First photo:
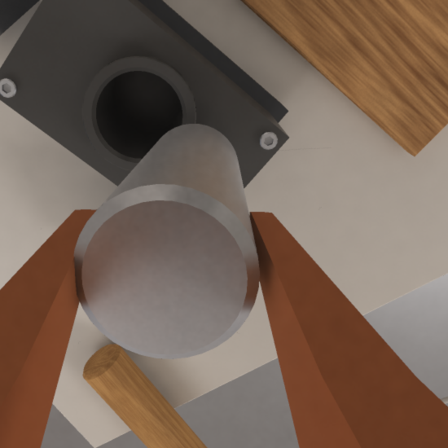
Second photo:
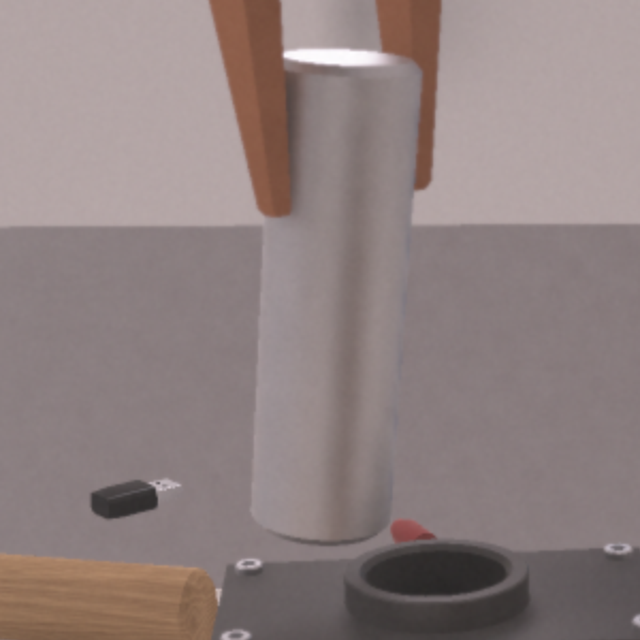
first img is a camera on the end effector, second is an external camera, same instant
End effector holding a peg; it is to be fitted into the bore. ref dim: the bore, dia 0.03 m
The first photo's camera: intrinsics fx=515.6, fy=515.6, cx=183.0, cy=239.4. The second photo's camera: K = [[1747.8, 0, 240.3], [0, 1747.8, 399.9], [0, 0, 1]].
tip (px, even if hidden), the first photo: (193, 168)
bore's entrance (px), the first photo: (139, 116)
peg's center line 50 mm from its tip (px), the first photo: (184, 205)
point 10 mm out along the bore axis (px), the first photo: (136, 122)
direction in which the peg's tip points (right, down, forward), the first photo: [0.07, -0.31, 0.95]
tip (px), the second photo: (320, 522)
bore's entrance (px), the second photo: (435, 568)
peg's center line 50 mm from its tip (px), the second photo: (333, 294)
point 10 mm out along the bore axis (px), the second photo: (433, 524)
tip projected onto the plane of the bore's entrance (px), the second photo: (323, 573)
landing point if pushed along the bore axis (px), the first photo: (193, 159)
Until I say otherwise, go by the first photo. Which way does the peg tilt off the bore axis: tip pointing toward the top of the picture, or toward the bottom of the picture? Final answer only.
down
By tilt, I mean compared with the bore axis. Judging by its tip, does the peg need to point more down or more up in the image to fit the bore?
up
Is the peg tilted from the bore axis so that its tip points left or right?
right
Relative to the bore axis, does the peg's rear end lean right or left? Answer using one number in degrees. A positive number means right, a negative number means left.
-3.5
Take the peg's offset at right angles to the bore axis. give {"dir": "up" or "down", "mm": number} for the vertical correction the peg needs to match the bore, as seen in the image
{"dir": "up", "mm": 14.8}
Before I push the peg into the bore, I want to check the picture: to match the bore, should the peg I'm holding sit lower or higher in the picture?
higher
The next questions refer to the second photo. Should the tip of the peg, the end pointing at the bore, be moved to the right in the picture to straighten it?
Yes
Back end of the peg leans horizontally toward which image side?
Right
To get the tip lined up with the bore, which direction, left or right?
right
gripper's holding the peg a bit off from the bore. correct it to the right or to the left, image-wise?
to the right
